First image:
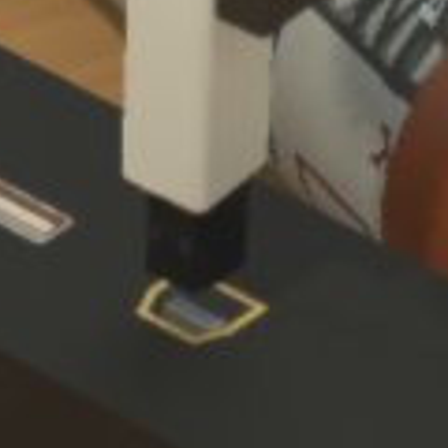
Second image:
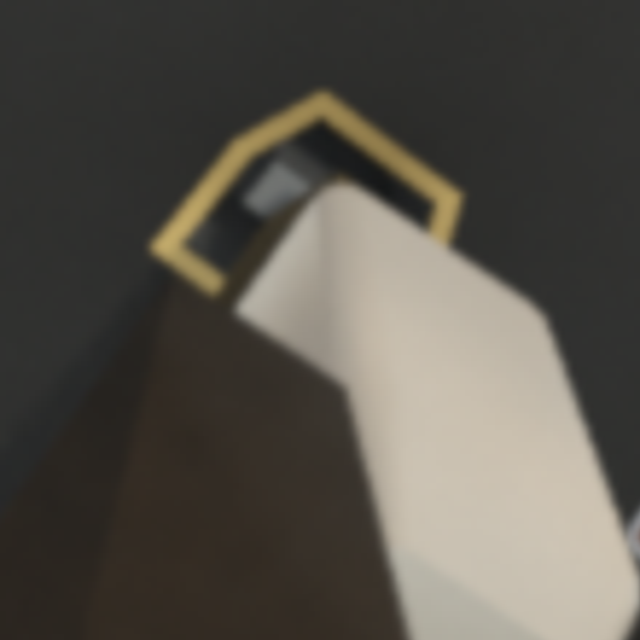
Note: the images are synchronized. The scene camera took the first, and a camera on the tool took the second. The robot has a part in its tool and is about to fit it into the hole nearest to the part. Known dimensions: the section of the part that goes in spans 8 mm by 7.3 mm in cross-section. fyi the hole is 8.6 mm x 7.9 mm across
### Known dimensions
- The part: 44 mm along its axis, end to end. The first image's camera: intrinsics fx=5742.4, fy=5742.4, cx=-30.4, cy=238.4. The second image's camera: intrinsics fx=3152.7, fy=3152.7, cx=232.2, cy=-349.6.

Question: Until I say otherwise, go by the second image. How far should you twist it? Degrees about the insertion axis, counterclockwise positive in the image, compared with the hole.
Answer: -3
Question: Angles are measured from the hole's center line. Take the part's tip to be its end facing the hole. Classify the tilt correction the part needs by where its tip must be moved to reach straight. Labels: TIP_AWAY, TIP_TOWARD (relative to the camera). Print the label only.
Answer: TIP_TOWARD
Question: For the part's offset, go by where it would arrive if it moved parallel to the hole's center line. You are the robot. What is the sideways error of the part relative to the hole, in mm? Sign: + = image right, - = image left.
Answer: +0.8 mm
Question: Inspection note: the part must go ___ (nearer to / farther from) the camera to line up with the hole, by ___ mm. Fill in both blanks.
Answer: Nearer to, 0.8 mm
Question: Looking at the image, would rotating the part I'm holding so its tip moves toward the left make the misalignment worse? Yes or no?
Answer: Yes
